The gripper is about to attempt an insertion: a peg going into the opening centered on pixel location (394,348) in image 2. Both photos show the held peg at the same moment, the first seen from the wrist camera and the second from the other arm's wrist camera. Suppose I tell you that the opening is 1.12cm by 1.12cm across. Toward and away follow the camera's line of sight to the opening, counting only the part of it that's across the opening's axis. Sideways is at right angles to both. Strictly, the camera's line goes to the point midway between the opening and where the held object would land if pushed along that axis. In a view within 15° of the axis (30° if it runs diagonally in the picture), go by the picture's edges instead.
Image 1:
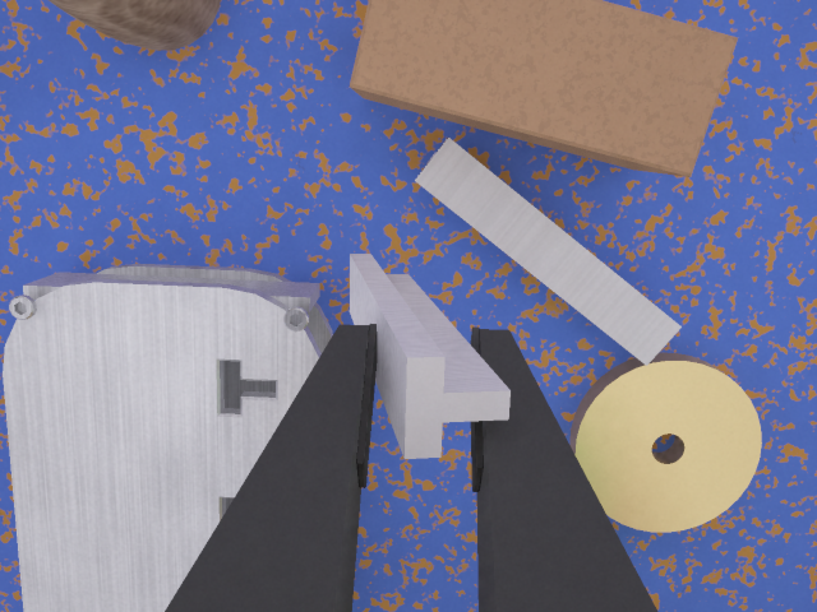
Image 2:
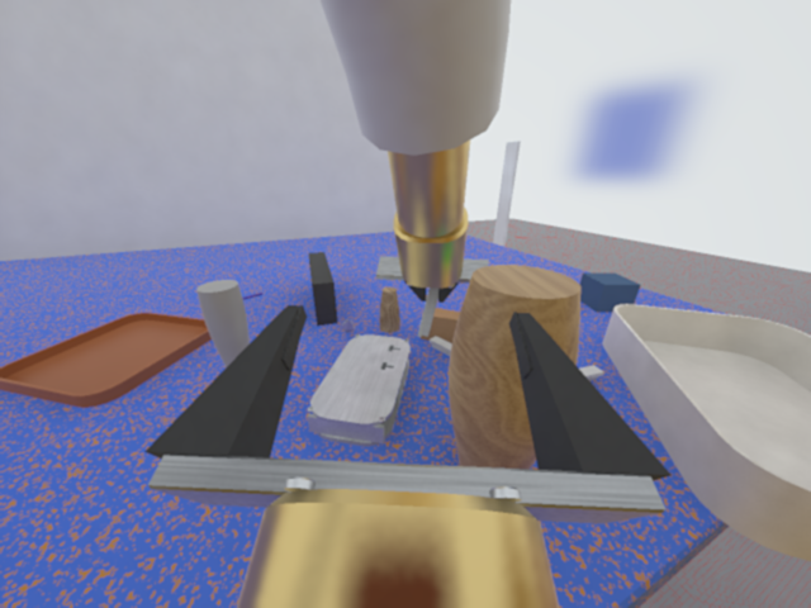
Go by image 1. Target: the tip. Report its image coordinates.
(378, 282)
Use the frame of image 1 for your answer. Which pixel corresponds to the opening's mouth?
(247, 389)
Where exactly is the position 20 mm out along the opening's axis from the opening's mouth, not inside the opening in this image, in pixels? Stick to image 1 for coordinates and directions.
(220, 427)
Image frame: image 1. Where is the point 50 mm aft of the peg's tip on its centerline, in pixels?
(432, 366)
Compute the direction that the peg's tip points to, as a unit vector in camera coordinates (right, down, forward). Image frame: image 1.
[-0.17, -0.23, 0.96]
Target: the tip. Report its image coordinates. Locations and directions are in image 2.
(423, 334)
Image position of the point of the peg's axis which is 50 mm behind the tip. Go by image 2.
(433, 292)
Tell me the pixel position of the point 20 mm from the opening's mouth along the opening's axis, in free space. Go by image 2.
(394, 330)
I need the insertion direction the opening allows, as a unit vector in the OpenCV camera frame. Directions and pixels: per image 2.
[0.00, 0.92, 0.40]
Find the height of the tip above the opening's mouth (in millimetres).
5 mm
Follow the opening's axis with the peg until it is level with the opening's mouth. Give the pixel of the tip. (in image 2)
(422, 338)
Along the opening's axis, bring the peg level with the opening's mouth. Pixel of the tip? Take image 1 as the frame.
(380, 277)
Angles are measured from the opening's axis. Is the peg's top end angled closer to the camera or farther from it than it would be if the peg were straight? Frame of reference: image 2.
It's angled closer to the camera.
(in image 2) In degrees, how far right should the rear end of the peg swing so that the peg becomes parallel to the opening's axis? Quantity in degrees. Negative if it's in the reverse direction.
-10
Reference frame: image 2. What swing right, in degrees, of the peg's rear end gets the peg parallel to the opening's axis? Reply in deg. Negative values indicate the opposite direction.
-10
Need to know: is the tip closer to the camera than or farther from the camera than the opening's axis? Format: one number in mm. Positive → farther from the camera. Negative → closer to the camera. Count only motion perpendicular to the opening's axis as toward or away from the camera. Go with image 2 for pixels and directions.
20
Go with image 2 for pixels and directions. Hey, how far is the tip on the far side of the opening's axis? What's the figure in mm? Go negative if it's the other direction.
20
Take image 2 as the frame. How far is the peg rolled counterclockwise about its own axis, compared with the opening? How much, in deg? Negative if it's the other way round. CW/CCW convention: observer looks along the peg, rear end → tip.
1
